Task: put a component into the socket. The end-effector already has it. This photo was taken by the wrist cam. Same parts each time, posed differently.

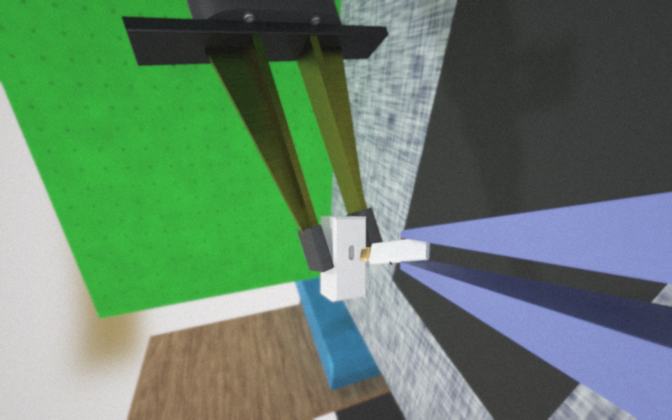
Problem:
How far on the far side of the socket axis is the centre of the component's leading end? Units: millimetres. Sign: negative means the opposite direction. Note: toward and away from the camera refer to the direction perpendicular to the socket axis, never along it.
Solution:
-1.3

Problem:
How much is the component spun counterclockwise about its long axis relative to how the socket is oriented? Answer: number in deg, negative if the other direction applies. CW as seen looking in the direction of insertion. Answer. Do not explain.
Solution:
-28

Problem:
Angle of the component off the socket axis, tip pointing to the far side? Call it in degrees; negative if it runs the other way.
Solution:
-18
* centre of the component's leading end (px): [361, 254]
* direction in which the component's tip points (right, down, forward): [-0.73, 0.19, 0.66]

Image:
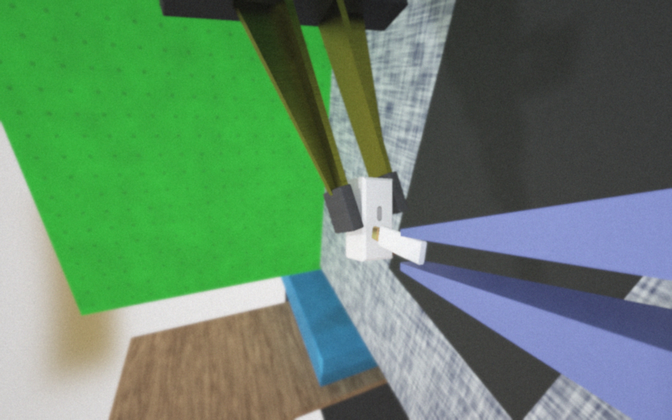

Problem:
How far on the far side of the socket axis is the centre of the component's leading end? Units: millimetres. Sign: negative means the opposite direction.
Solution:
-5.4

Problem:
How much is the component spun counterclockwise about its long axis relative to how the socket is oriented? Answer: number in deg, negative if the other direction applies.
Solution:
-1

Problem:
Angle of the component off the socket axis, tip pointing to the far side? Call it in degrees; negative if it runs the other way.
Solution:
1
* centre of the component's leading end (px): [374, 232]
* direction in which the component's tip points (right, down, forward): [-0.45, -0.18, 0.87]

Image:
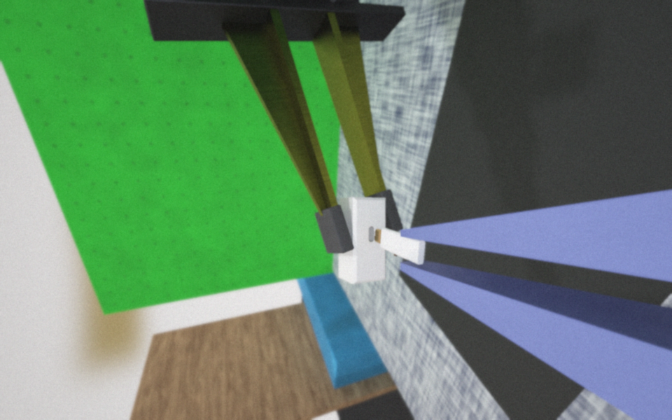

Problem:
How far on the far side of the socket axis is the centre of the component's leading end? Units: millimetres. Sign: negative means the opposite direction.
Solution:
1.7

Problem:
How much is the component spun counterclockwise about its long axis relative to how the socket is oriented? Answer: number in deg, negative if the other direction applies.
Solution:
0

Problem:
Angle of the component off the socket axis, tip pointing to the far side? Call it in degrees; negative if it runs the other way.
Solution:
1
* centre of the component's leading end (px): [376, 235]
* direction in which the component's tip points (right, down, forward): [-0.39, -0.13, 0.91]
